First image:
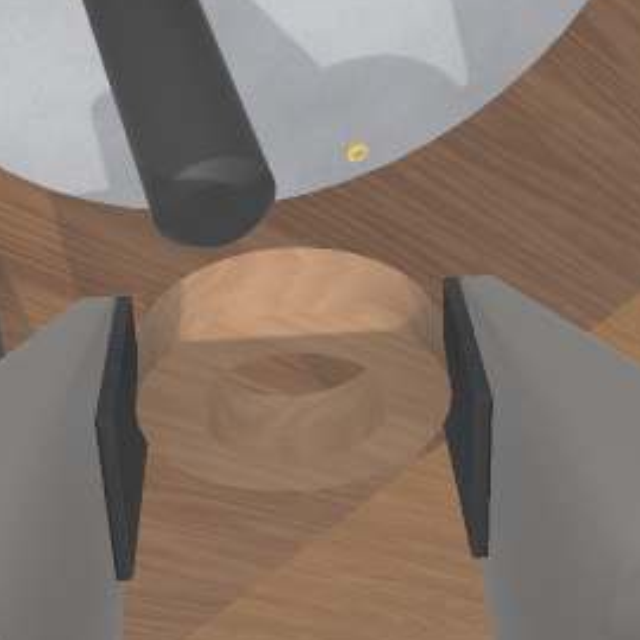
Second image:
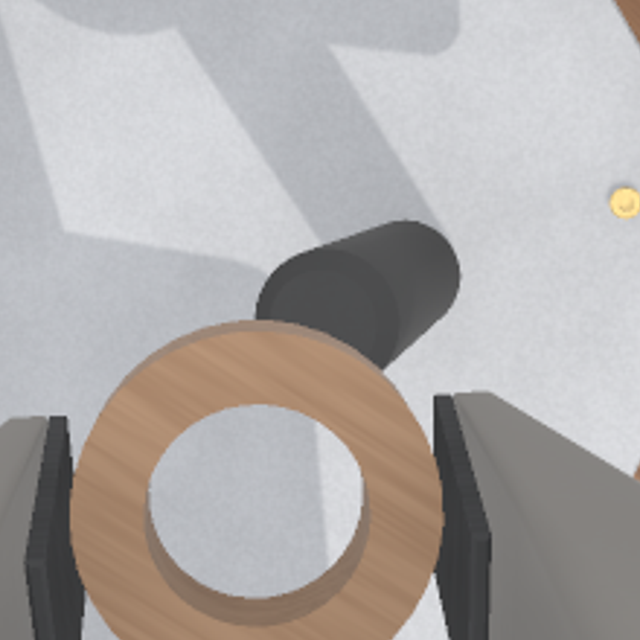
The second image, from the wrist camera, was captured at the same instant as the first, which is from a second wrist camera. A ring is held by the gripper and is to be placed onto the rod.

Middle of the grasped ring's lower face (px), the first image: (291,343)
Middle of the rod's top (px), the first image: (219,215)
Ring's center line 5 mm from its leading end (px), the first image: (293,386)
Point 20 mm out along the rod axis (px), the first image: (269,349)
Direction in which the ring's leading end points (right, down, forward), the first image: [-0.06, -0.73, 0.68]
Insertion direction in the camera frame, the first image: [-0.32, -0.70, 0.64]
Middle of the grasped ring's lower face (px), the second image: (256,493)
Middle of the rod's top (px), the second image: (322,324)
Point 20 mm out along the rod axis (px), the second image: (276,351)
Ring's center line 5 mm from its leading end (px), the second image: (256,508)
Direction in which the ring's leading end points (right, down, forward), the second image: [-0.04, -0.10, 0.99]
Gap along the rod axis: 28 mm
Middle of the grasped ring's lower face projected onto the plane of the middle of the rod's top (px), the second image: (323,431)
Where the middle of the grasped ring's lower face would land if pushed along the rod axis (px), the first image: (216,149)
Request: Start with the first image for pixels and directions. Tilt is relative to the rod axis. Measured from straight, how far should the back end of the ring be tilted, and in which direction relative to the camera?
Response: 4°, away from the camera
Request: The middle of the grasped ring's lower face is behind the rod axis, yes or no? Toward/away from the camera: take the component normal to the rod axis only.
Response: No
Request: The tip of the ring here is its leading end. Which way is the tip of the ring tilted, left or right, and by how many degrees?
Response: Right, 14 degrees
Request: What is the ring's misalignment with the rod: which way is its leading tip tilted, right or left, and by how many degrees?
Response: Right, 14 degrees
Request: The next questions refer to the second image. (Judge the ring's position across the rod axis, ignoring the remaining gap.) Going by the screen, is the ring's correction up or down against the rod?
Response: The correction is up on the screen.
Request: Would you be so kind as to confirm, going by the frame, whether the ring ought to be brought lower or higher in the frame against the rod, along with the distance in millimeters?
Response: Higher, 11 mm
